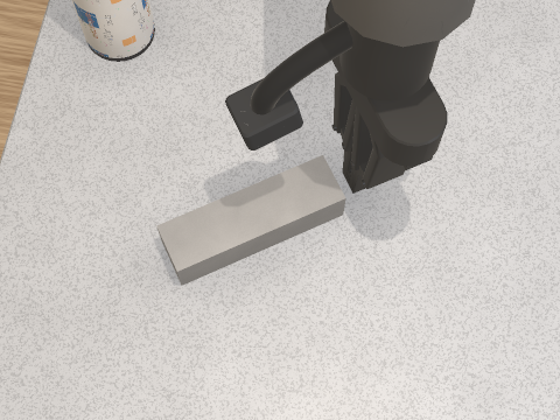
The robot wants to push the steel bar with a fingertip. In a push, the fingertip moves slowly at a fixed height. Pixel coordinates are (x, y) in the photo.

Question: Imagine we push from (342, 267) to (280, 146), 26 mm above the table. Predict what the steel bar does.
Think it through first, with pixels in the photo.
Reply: In the photo, it goes mostly up.
The center of mass is at (252, 220). Projected to the push's height, it's at (251, 214).
The push's line passes right of the center of mass.
Pushing up, right of the center of mass, turns it counterclockwise.
Answer: It slides, and turns counterclockwise by about 50° (seen from above).
